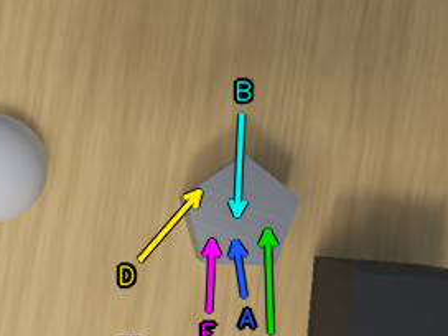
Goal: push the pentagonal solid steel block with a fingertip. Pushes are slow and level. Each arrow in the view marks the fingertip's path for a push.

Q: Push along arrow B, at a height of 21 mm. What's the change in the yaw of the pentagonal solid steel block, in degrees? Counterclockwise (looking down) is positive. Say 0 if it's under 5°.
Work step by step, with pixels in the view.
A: The push goes from (241, 114) to (237, 215).
In the view, it goes mostly down.
The center of mass is at (234, 215).
The push's line passes through the center of mass.
Pushing down, through the center of mass, slides it with almost no turn.
Answer: 0
